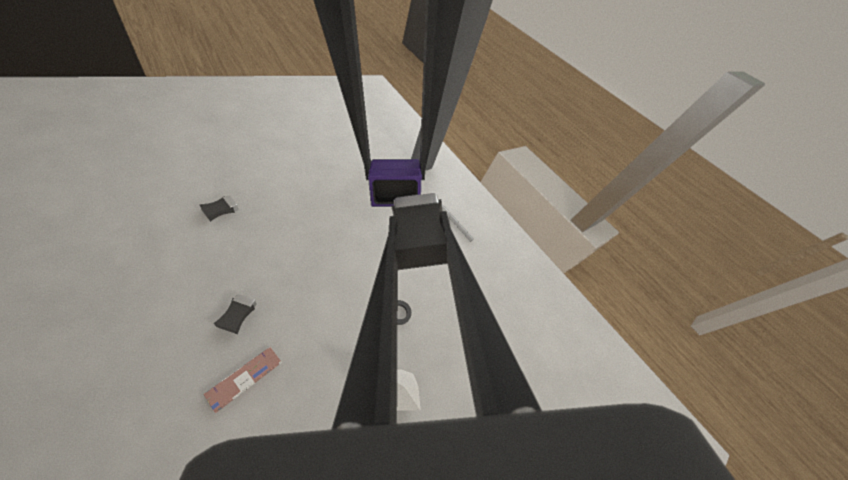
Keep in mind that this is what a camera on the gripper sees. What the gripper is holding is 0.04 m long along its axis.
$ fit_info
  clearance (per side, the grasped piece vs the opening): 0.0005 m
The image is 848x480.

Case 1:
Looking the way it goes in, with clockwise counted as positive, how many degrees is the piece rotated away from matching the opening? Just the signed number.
-8
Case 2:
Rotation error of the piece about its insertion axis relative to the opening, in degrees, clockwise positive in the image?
-8
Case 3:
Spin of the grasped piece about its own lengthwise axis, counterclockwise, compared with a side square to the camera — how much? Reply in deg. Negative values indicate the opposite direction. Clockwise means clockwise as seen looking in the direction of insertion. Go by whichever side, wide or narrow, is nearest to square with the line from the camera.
2
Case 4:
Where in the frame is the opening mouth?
[395, 192]
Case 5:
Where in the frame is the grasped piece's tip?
[416, 205]
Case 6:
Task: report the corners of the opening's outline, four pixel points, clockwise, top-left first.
[373, 181], [416, 180], [415, 202], [375, 203]
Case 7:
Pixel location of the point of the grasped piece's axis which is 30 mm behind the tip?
[420, 242]
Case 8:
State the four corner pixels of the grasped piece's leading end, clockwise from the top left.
[394, 197], [436, 192], [437, 212], [398, 217]
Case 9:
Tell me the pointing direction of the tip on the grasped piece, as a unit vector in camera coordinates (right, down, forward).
[-0.07, -0.65, 0.76]
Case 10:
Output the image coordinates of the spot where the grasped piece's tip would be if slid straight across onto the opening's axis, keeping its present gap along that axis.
[395, 205]
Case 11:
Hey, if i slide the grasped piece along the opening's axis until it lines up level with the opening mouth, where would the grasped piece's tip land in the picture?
[415, 191]
